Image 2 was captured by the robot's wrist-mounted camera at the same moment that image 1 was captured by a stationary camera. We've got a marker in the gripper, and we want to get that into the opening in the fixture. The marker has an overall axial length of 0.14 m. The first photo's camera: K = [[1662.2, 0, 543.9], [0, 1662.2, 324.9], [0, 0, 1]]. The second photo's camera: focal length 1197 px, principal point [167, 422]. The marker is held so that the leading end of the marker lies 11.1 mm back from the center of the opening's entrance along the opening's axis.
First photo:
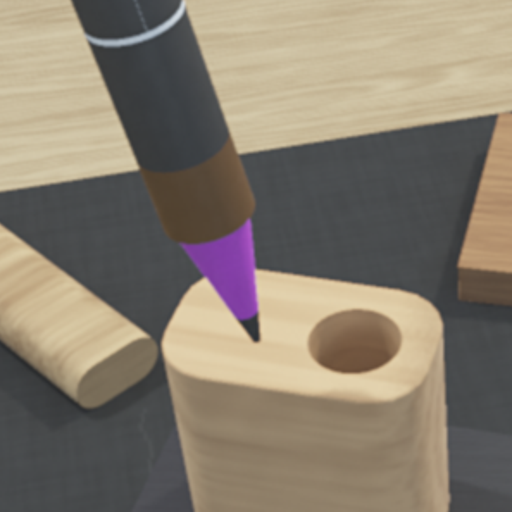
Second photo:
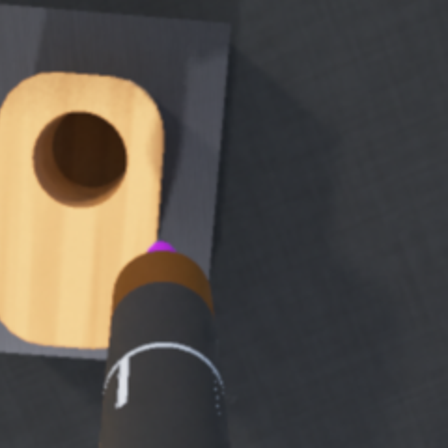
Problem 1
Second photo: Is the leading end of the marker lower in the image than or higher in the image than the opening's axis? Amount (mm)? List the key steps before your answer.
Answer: Leading end at [160, 242], opening at [80, 160]
Gap along the axis ≈ 11.1 mm
Pushed straight in, it lands at [160, 233]
Its miss has a component of 73.9 px down in the image
Scale that way ≈ 6.09 px/mm
Offset = 73.9 / 6.09 = 12.1 mm
Answer: Lower, 12.1 mm

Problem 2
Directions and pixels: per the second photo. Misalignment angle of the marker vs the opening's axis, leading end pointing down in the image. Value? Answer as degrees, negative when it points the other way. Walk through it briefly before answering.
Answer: Leading end at [160, 242]
50 mm back along its center line: [163, 367]
If it were straight, that would be at [164, 295]
The difference has a component of 73.4 px down in the image
At about 8.19 px/mm, that's 73.4 / 8.19 = 9.0 mm
Its rear end leans asin(9.0 / 50) = 10° that way, so its leading end points up in the image
Answer: -10

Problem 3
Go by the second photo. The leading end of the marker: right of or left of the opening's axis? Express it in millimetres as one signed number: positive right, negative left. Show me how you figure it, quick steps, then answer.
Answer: Leading end at [160, 242], opening at [80, 160]
Gap along the axis ≈ 11.1 mm
Pushed straight in, it lands at [160, 233]
Its miss has a component of 79.4 px right
Scale that way ≈ 6.01 px/mm
Offset = 79.4 / 6.01 = 13.2 mm
Answer: 13.2
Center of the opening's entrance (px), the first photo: [354, 340]
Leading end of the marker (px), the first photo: [256, 340]
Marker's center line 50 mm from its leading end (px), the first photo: [155, 73]
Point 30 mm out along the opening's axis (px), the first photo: [342, 199]
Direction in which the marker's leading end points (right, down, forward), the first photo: [0.16, 0.74, 0.66]
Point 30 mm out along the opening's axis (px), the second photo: [68, 173]
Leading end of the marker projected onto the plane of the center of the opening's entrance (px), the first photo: [264, 390]

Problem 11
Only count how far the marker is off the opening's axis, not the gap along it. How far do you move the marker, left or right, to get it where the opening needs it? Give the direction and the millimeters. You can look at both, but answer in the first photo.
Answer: 15.5 mm right

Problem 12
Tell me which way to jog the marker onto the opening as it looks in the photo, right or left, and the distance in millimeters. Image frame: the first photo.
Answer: Right, 15.5 millimeters
